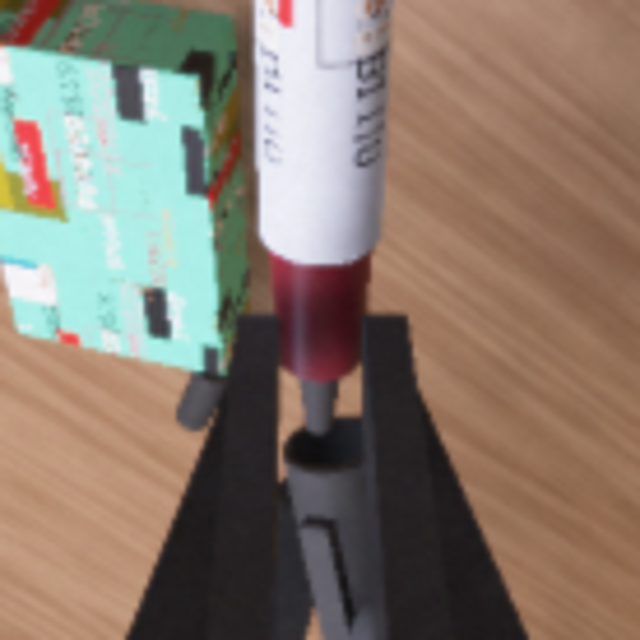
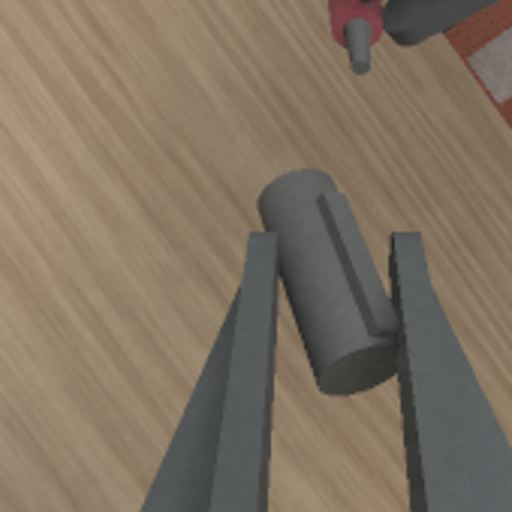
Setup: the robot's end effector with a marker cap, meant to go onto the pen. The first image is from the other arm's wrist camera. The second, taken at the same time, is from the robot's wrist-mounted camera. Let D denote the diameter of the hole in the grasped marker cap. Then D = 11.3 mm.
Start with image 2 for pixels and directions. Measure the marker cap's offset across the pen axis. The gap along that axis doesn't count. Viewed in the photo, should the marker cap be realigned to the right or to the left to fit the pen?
Right

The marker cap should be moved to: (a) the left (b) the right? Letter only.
b

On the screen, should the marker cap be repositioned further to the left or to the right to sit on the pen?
It should be repositioned further to the right.

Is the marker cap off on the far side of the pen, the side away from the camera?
Yes

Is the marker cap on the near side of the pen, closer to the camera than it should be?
No

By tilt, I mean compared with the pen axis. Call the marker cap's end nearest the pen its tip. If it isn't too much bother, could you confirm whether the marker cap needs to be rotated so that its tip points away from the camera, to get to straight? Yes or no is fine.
Yes

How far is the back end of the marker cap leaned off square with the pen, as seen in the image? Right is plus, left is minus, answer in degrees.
16°
